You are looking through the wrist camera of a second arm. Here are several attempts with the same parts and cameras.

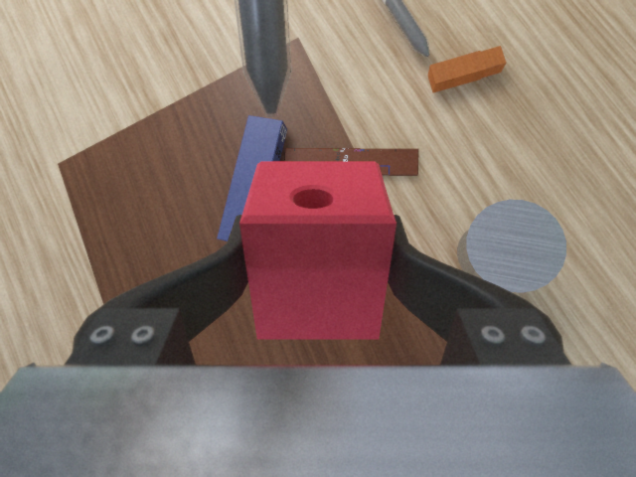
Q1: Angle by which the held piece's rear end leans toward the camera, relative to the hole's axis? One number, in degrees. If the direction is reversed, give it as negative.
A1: -3
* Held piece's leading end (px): (271,115)
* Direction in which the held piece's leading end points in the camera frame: [0.02, 0.83, 0.56]

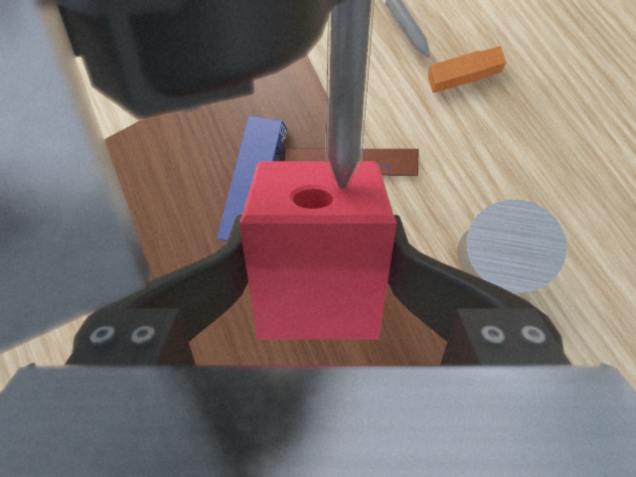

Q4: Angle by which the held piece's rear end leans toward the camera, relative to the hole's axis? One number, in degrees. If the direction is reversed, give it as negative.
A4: 0
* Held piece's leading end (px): (342,188)
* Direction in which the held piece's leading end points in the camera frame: [0.00, 0.80, 0.60]

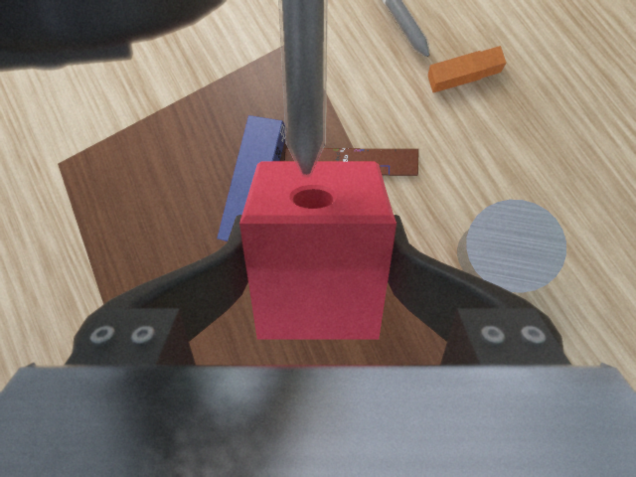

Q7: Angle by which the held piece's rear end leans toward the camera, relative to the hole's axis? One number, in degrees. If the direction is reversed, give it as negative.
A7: 0
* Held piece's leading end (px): (306,175)
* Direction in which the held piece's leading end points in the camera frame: [0.00, 0.80, 0.60]

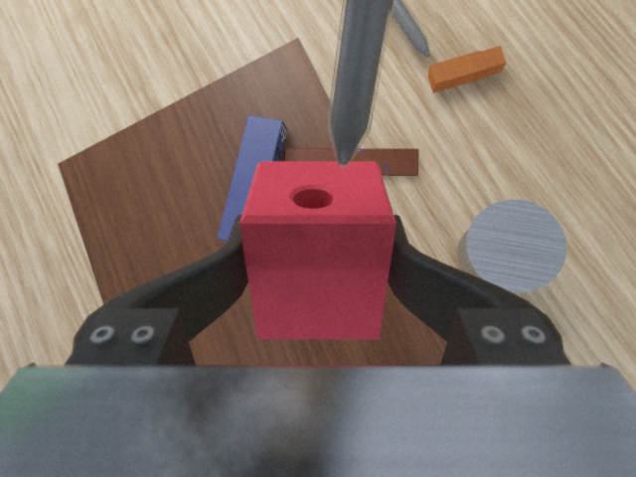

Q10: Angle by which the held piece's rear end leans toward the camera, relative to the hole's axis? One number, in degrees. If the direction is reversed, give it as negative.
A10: -8
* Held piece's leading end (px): (342,166)
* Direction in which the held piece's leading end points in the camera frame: [-0.12, 0.87, 0.47]

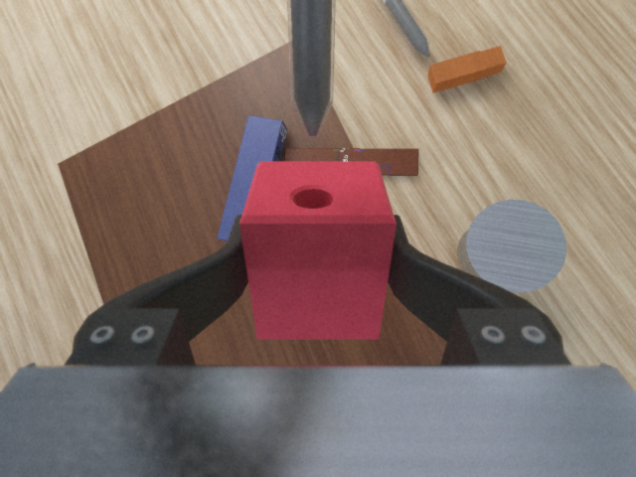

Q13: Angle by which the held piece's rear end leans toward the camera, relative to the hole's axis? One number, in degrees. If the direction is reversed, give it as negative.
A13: 0
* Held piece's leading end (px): (312,137)
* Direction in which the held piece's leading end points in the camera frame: [0.00, 0.80, 0.60]

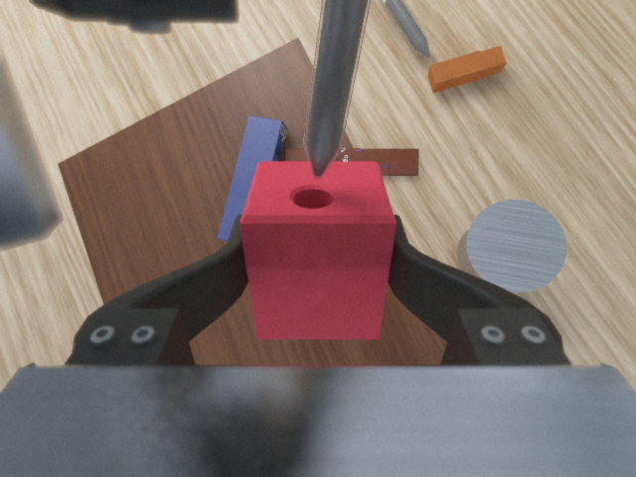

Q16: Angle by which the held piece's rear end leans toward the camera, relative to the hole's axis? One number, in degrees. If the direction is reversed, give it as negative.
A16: 3
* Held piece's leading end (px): (317,176)
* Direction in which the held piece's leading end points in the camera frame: [-0.14, 0.77, 0.63]

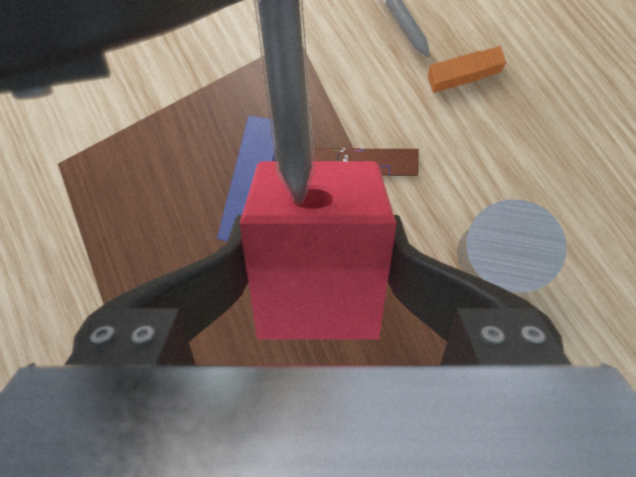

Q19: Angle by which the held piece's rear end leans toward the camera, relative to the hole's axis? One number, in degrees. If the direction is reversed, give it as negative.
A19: -5
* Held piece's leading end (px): (299,201)
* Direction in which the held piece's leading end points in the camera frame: [0.07, 0.85, 0.53]

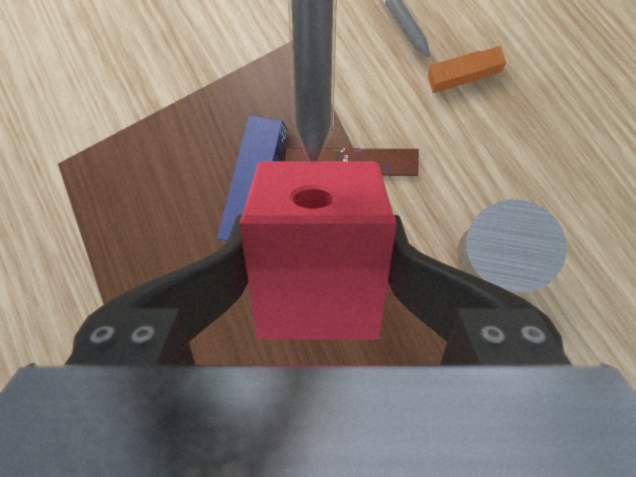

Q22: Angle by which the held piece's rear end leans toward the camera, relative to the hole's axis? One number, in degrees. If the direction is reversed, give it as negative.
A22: 0
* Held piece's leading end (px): (313,161)
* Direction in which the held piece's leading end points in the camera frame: [0.00, 0.80, 0.60]
